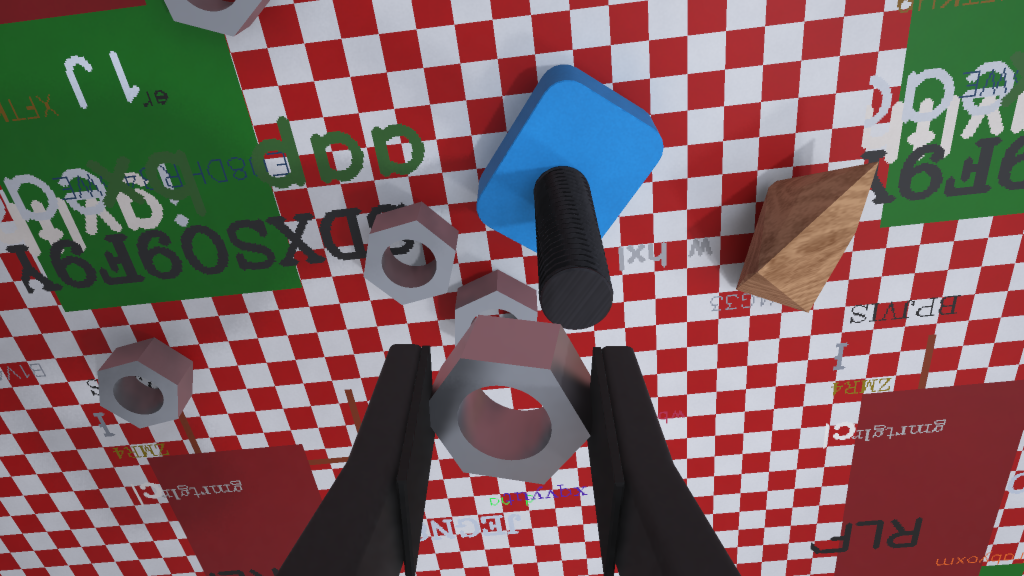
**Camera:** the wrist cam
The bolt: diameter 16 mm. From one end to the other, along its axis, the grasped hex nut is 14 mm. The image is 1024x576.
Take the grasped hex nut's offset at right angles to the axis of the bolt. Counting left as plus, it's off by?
12.5 mm

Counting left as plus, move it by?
-12.5 mm

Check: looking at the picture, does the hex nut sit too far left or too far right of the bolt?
Too far left

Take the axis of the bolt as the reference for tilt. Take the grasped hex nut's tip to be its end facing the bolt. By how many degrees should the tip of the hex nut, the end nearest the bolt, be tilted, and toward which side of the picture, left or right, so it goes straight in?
10° to the left

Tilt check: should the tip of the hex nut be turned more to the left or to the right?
left

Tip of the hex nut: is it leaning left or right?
Right.

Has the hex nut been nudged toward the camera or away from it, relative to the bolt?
Away from it

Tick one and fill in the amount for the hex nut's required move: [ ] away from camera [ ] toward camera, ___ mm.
Toward camera, 2.0 mm

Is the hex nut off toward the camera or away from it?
away
